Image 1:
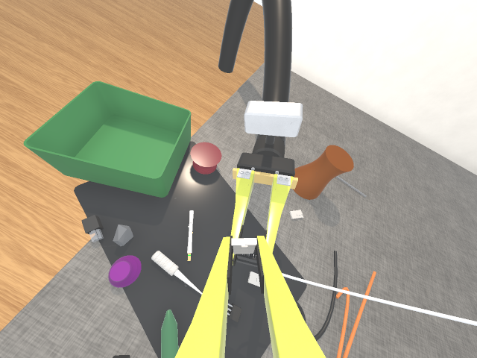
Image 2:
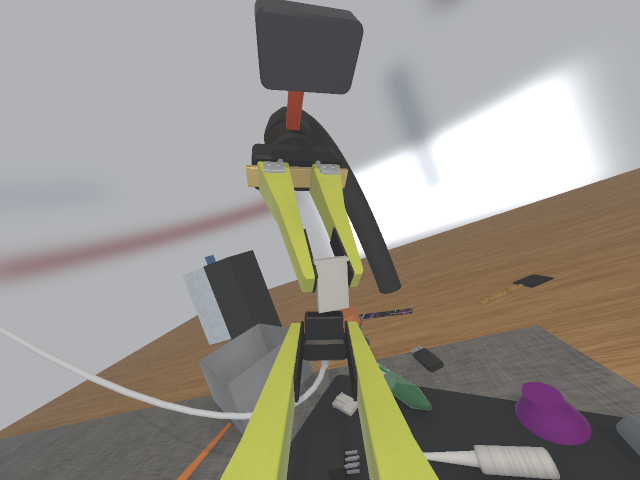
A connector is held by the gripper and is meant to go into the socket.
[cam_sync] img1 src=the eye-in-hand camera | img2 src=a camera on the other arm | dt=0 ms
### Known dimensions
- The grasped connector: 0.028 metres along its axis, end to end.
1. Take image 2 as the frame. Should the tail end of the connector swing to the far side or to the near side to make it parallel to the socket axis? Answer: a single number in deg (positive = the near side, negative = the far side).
-1

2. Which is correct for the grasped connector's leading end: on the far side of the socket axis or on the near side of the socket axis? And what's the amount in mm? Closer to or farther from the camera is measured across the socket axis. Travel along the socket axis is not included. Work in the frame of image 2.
Far side, 0.2 mm

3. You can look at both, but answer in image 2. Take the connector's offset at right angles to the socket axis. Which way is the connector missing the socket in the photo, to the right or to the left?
It's missing it to the right.

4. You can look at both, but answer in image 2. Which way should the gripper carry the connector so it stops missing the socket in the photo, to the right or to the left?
It should carry it to the left.

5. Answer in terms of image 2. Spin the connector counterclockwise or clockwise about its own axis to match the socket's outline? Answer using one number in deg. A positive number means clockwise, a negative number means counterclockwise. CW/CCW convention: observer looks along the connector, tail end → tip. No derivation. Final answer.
15

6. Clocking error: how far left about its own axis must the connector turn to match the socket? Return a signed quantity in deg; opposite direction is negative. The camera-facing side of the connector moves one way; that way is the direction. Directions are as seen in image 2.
15

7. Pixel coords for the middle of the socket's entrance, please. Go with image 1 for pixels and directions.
(249, 253)

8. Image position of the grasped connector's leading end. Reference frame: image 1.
(243, 251)

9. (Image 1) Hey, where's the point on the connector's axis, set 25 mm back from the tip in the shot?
(244, 242)

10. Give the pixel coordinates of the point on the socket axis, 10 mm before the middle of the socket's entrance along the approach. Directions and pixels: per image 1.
(249, 250)

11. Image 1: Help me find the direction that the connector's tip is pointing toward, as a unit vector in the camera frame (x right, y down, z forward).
[0.00, 0.61, 0.79]

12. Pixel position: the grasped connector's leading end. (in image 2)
(333, 309)

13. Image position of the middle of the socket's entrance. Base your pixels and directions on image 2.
(323, 314)

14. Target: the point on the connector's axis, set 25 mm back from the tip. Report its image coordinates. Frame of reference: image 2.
(330, 264)

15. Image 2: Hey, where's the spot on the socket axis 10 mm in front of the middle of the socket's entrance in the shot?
(323, 296)

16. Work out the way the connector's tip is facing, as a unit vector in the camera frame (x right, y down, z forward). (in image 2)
[0.06, 0.99, 0.12]

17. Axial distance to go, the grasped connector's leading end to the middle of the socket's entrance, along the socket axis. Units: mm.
2.7 mm

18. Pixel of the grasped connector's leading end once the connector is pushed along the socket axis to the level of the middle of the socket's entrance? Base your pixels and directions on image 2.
(333, 313)

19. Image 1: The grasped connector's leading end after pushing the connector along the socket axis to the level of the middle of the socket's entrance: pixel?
(243, 251)
